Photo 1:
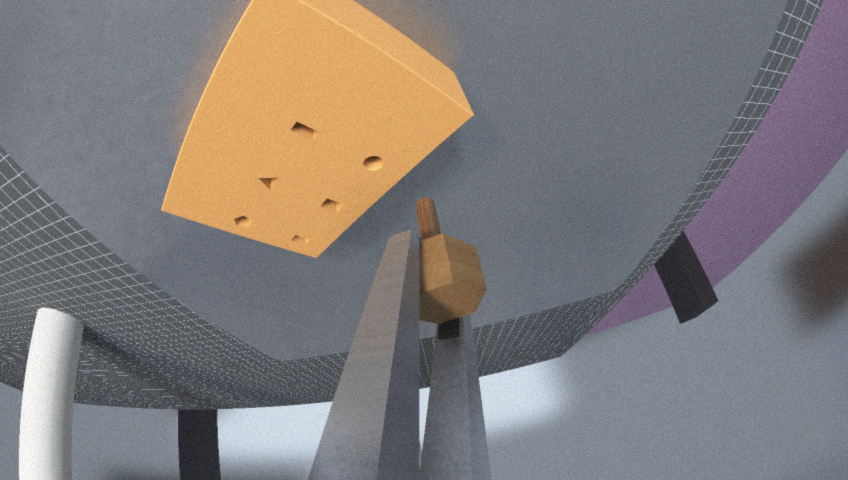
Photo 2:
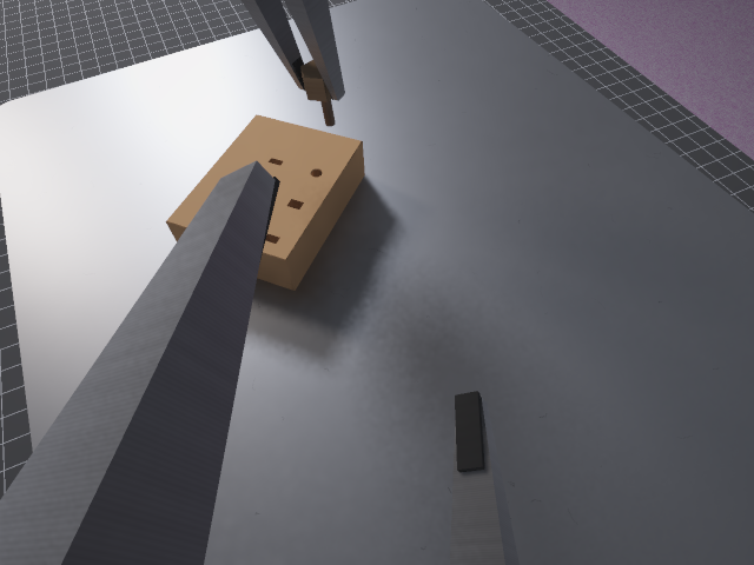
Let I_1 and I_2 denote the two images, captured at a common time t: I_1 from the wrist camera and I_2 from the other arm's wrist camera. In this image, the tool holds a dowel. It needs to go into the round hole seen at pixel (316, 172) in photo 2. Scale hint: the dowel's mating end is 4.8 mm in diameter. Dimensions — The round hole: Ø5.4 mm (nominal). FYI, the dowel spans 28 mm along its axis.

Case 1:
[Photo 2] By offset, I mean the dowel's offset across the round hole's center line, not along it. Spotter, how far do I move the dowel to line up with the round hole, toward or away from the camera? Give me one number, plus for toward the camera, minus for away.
+7.7 mm

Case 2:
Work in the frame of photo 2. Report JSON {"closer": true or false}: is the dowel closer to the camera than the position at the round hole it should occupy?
{"closer": false}

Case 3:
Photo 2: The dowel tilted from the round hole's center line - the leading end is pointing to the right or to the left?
right

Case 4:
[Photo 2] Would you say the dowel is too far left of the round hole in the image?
No

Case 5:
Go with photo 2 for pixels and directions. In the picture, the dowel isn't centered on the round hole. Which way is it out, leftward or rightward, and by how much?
Rightward, 10.2 mm

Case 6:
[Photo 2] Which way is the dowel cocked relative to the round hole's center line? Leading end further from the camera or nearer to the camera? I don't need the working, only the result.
nearer
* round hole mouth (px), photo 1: (373, 163)
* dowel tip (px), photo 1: (425, 204)
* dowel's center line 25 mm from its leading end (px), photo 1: (441, 291)
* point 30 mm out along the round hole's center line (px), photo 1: (384, 248)
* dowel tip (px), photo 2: (330, 123)
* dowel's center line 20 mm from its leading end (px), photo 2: (322, 84)
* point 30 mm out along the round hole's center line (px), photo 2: (308, 123)
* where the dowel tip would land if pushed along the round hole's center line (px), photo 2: (335, 159)
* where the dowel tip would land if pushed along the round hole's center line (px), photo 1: (411, 144)
